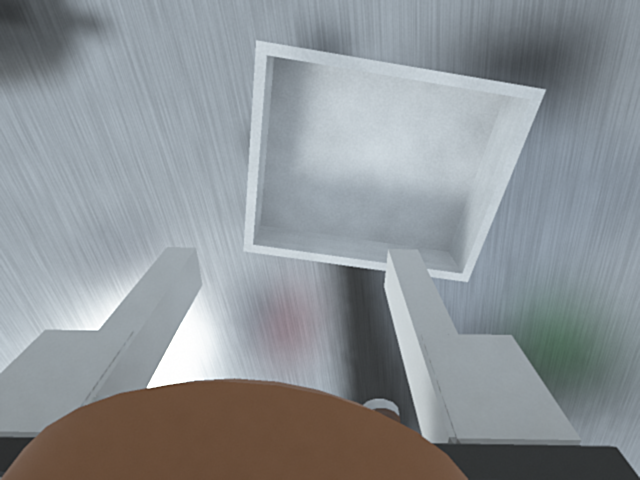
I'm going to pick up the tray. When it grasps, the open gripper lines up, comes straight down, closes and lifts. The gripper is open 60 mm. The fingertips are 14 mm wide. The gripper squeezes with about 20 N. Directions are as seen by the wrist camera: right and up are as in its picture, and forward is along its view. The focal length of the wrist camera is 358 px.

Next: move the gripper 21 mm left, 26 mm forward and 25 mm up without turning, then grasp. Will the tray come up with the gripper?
No.

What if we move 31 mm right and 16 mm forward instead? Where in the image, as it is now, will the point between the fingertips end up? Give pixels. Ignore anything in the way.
(378, 262)

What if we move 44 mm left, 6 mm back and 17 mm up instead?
(148, 209)
